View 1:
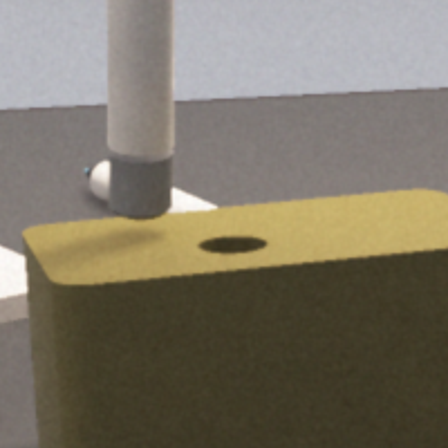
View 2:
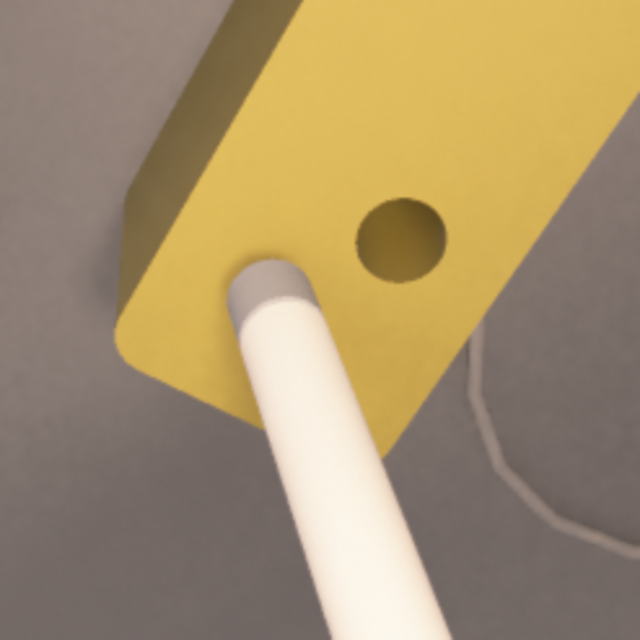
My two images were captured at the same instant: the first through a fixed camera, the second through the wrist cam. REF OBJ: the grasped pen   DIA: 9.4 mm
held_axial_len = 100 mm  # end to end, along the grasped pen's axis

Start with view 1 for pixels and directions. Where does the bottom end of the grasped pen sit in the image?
(140, 210)
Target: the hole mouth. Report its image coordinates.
(232, 244)
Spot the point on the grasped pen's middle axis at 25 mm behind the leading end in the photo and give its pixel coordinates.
(140, 40)
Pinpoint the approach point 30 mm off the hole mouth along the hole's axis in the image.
(227, 27)
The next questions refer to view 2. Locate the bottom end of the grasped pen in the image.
(268, 293)
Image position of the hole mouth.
(401, 241)
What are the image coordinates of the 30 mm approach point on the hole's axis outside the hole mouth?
(432, 374)
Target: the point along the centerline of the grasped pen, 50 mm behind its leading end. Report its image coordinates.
(369, 578)
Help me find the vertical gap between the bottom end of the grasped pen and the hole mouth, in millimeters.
3.6 mm
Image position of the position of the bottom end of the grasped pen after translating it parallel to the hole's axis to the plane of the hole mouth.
(267, 279)
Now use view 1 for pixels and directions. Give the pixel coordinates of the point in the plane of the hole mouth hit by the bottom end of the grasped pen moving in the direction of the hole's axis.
(141, 234)
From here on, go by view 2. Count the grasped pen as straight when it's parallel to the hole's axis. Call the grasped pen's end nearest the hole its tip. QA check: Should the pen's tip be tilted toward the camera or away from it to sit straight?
The tip should be tilted 4.6° away from the camera.
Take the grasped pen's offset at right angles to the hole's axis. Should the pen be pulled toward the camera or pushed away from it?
pulled
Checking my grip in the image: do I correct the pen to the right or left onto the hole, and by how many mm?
Right, 15.2 mm
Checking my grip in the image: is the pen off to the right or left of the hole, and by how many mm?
Left, 15.2 mm
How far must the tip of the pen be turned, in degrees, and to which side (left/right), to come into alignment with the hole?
7.2 degrees, right
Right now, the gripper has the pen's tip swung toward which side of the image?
Left
